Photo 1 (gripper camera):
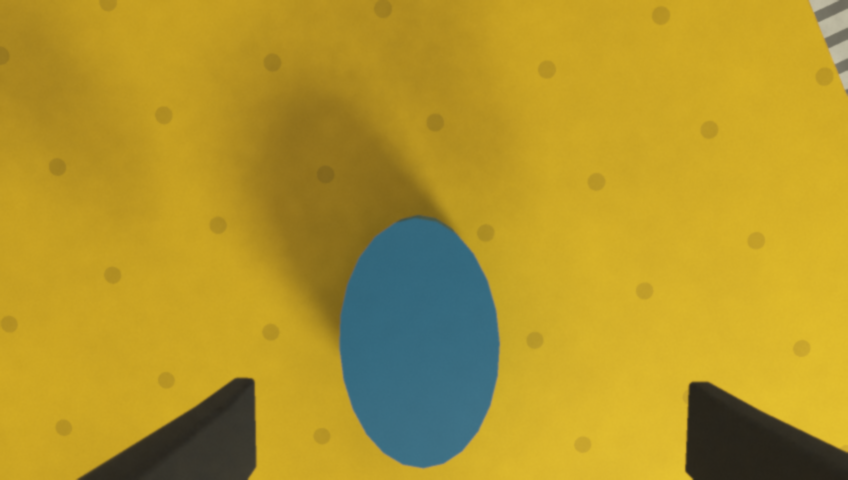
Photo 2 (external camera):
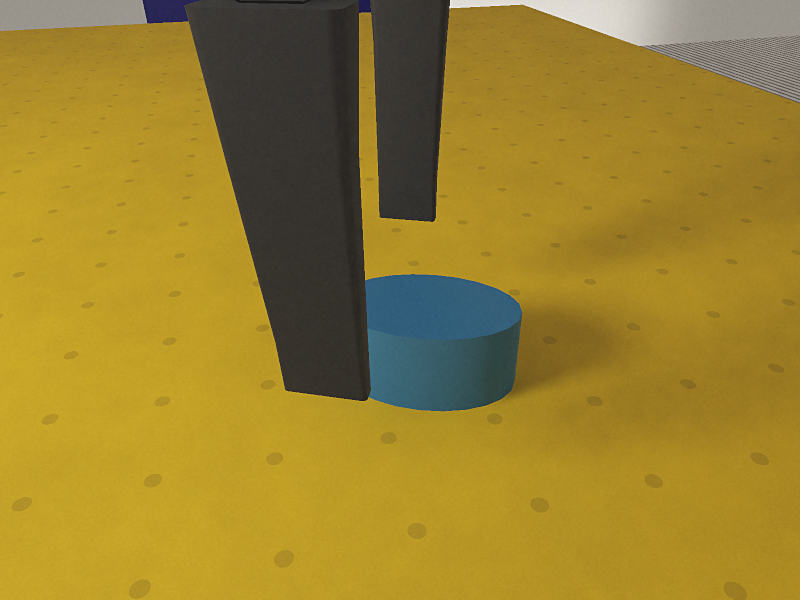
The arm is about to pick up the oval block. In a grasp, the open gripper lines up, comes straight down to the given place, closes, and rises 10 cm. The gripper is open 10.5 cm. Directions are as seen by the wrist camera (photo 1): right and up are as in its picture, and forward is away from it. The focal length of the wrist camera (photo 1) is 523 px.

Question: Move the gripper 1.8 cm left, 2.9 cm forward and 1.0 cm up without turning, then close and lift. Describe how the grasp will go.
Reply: It's held firmly, and lifts cleanly.

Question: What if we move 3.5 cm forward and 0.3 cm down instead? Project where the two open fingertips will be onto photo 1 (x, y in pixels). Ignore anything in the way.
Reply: [291, 394] and [629, 397]

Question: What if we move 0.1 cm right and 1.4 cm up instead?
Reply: [261, 366] and [692, 370]
